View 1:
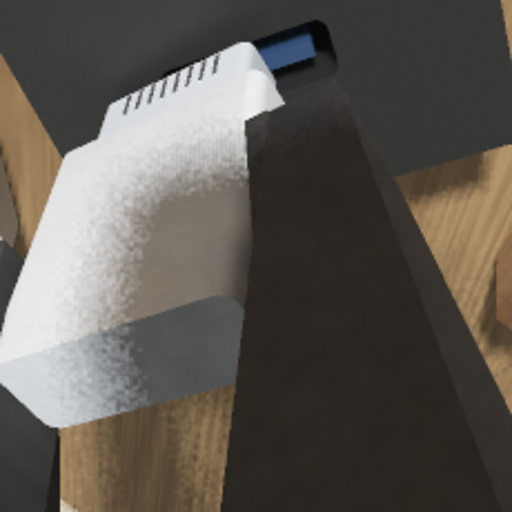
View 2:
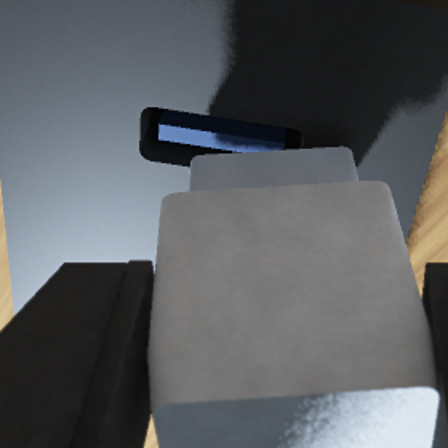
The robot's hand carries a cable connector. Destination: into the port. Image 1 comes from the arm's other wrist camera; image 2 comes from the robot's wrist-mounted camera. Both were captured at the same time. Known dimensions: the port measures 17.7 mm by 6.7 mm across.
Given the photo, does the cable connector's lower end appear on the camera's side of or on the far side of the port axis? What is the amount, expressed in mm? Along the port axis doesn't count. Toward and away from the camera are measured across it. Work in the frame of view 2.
Far side, 1 mm
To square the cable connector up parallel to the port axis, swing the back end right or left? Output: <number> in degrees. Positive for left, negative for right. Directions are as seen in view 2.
6.6
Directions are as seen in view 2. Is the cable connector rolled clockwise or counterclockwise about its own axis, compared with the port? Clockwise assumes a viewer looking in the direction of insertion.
Counterclockwise
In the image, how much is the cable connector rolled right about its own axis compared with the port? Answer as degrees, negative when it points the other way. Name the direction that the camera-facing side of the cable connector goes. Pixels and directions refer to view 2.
-10.0
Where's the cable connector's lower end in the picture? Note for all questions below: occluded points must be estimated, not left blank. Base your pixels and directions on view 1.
(189,96)
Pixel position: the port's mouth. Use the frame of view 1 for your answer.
(248,73)
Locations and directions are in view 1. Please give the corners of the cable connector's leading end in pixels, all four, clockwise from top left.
(104,106), (249,36), (280,86), (137,149)
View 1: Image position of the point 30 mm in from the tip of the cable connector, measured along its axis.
(141,315)
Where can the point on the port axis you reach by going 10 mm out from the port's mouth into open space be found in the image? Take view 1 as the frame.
(252,127)
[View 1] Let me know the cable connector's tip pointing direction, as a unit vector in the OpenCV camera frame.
[0.17, -0.66, 0.73]
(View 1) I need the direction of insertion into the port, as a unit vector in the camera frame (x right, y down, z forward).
[0.06, -0.64, 0.76]
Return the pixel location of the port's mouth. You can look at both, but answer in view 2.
(220,145)
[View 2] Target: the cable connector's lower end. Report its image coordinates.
(272,174)
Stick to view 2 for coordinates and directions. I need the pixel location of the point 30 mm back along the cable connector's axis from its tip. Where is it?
(291,381)
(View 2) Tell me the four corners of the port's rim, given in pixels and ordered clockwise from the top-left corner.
(140,104), (305,130), (295,183), (138,159)
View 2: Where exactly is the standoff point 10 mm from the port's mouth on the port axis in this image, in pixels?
(209,196)
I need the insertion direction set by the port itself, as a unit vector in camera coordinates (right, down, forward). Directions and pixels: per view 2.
[0.06, -0.66, 0.75]
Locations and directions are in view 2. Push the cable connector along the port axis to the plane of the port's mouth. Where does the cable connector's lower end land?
(273,162)
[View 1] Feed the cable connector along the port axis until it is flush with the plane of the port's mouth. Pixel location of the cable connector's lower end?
(189,83)
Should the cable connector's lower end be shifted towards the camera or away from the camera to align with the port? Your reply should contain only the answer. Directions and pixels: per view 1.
Towards
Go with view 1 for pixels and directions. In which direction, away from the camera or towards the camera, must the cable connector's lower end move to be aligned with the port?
Towards
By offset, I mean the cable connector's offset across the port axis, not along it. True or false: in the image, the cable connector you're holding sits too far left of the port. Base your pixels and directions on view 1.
True
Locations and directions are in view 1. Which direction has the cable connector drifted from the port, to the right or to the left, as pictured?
It has drifted to the left.
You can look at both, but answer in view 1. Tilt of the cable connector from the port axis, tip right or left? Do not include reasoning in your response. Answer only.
Right
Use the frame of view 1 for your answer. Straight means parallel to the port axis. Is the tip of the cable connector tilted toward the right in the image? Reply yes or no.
yes
